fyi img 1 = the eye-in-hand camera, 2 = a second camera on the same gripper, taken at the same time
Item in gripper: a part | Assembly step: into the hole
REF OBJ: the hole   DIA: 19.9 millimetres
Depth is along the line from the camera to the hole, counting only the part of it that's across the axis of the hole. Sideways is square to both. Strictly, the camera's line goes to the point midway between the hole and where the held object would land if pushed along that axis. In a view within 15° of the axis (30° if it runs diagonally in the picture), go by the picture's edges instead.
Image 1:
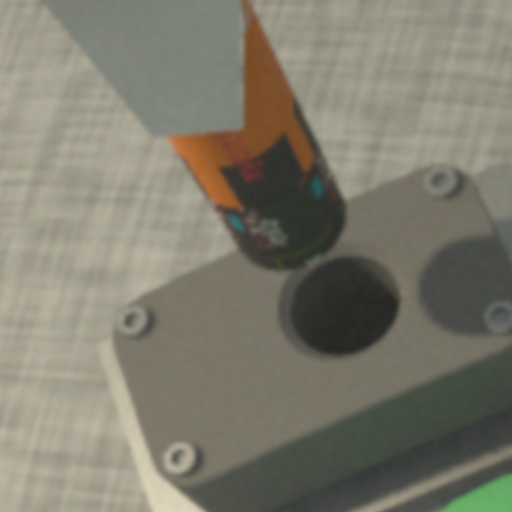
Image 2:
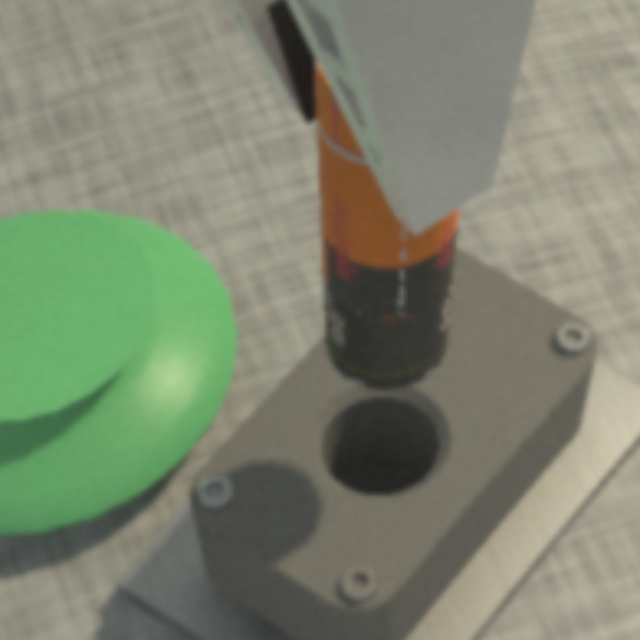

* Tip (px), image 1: (290, 222)
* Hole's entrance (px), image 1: (342, 300)
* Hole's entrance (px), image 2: (380, 439)
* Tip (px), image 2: (386, 341)
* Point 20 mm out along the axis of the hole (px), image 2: (380, 374)
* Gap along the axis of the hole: 30 mm
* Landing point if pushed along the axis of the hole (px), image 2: (386, 440)
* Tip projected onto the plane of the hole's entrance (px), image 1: (338, 298)
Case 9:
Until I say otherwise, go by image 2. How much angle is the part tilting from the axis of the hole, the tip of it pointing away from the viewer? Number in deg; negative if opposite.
+2.2
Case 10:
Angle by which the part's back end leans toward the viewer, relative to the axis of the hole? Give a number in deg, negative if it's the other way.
+2.2
